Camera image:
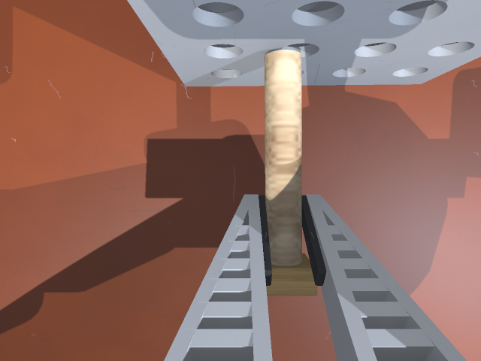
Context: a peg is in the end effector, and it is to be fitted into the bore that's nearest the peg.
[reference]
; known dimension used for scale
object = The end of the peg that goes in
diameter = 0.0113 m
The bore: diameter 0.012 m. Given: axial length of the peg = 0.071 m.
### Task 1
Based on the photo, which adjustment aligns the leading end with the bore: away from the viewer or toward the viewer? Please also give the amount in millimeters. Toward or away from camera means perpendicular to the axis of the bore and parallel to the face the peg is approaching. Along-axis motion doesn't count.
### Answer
Away, 1.3 mm

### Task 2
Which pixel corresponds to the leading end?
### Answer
[282, 56]

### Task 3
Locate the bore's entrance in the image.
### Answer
[299, 50]

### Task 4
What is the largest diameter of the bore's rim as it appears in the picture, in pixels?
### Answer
40 px

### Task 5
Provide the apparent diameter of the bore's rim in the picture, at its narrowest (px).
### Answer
14 px

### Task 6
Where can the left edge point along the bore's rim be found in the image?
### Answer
[279, 52]

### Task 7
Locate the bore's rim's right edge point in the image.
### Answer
[319, 49]

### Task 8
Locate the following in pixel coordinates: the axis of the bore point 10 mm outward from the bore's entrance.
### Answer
[299, 83]

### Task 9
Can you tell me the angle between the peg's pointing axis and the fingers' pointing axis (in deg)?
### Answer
57 degrees

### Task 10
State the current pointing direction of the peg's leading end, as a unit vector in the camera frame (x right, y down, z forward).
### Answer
[-0.01, -1.00, -0.04]

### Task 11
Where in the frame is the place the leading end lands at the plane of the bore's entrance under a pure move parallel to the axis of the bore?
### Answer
[282, 50]

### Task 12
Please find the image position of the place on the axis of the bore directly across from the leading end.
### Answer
[299, 56]
